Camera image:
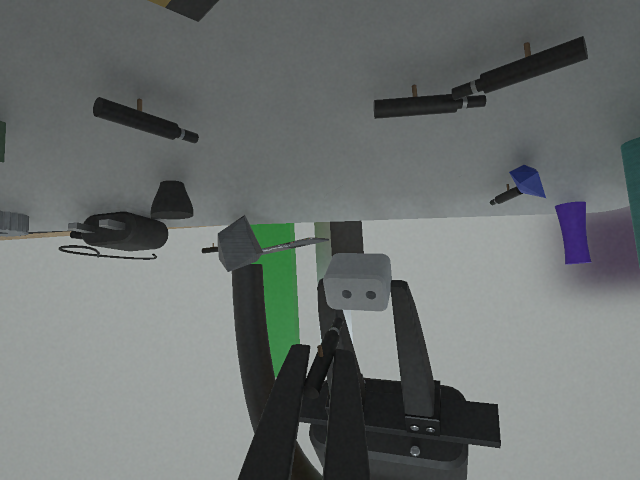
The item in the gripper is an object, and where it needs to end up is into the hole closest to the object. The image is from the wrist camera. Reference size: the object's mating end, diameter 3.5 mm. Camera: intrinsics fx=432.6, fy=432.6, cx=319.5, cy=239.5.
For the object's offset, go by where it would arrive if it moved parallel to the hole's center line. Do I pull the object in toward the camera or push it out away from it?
Pull it in toward the camera, 2.8 mm.

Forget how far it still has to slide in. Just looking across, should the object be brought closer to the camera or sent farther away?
closer

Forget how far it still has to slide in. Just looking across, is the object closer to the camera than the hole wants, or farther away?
farther away

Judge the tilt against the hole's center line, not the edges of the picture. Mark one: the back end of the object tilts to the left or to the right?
left

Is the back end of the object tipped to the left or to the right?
left
